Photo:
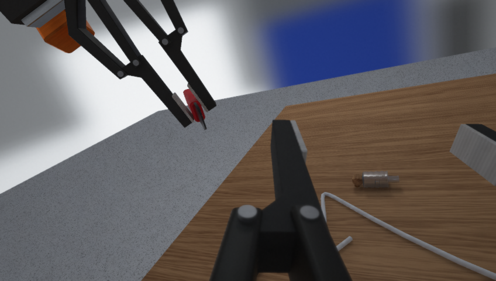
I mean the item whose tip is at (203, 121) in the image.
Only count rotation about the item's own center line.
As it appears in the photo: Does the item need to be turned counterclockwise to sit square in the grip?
Yes
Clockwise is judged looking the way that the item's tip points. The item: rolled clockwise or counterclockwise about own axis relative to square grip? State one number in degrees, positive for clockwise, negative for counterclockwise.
-18
